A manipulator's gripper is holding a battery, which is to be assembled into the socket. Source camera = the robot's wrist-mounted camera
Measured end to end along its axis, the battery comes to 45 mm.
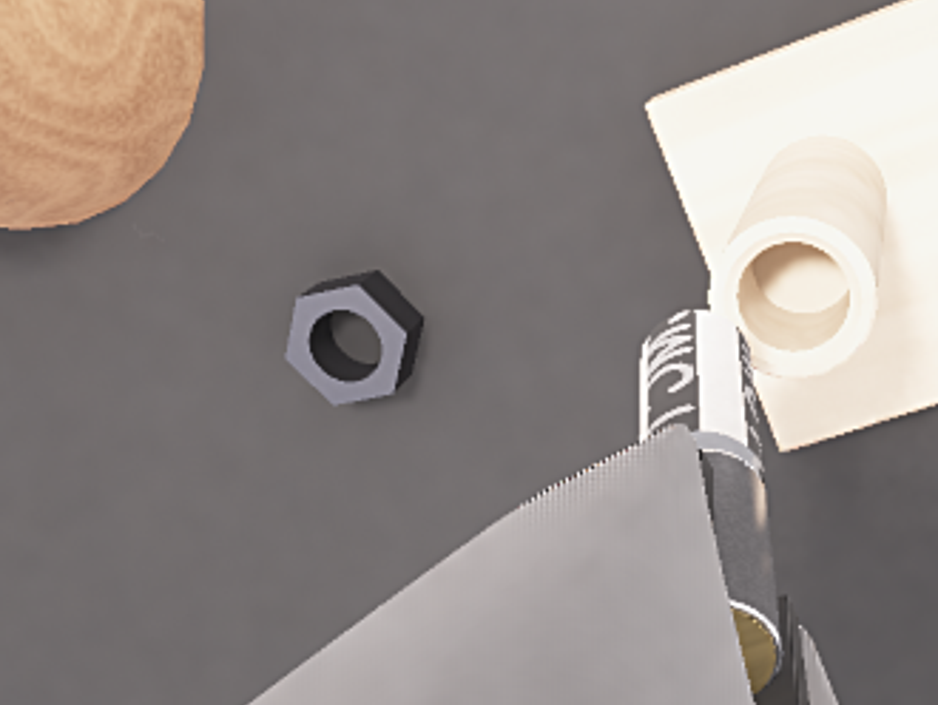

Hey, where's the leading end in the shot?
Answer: x=696, y=357

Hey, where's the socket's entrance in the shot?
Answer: x=792, y=300

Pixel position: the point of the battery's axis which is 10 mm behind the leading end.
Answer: x=698, y=411

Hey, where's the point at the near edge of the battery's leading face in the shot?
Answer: x=714, y=313

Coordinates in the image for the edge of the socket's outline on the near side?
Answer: x=812, y=248

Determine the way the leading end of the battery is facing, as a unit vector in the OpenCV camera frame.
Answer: [-0.03, -0.55, 0.83]

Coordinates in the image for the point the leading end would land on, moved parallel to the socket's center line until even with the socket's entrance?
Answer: x=706, y=334

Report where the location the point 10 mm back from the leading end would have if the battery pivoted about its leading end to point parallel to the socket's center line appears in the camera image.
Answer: x=680, y=391

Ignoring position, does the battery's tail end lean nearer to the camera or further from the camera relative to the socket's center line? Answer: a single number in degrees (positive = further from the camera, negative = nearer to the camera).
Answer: 8

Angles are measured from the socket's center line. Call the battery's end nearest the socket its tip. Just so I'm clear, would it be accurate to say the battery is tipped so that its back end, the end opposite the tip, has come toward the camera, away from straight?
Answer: No

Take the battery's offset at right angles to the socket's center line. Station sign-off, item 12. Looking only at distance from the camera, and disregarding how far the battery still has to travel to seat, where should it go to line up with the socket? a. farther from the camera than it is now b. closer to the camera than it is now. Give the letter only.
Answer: b

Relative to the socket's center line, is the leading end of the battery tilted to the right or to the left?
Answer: Left

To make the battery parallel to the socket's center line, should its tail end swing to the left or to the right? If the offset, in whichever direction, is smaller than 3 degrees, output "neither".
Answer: Left
